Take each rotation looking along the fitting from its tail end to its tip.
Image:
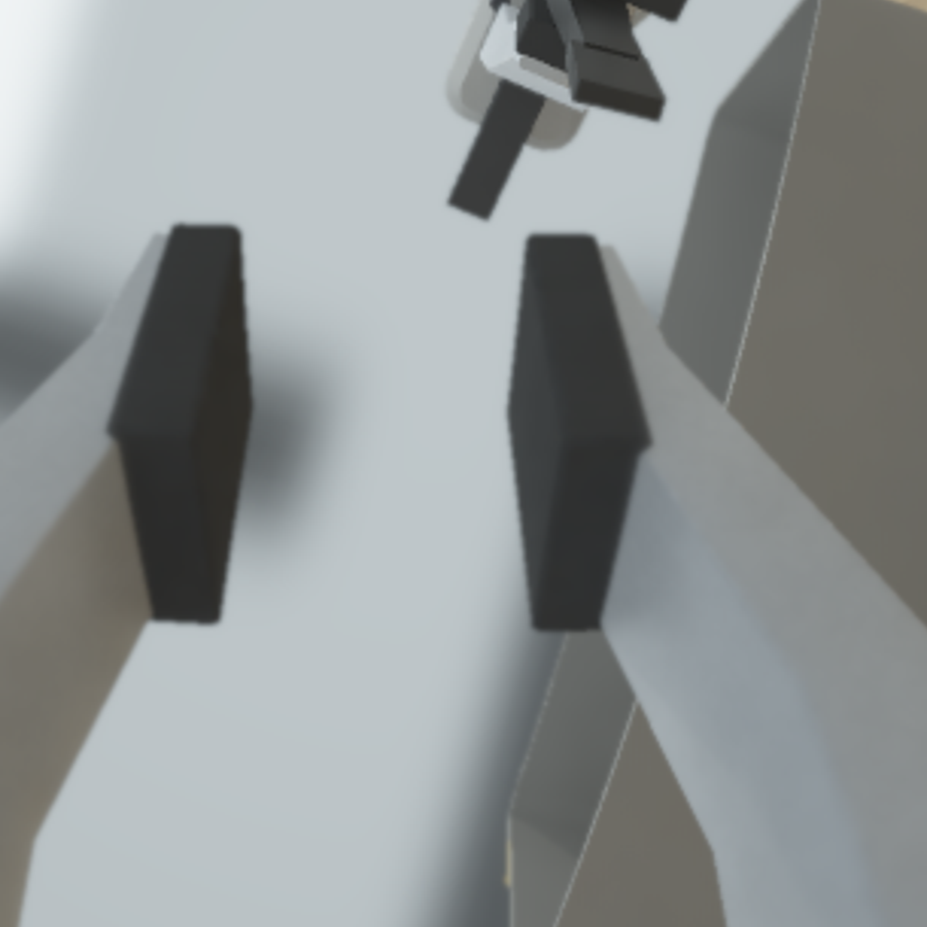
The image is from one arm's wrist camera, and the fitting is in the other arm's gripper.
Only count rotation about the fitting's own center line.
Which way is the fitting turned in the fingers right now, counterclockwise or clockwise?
clockwise

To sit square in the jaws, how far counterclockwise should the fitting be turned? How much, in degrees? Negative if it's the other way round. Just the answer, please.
10
